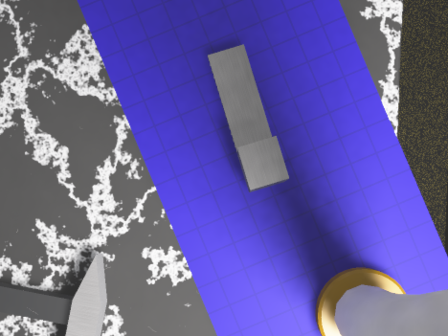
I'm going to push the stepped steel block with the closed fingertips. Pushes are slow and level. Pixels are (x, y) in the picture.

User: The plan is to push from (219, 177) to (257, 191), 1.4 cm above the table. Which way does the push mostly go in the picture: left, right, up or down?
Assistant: right

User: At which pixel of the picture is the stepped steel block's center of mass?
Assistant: (253, 139)

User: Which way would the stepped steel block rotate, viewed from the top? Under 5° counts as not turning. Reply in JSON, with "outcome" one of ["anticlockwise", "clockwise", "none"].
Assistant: {"outcome": "anticlockwise"}
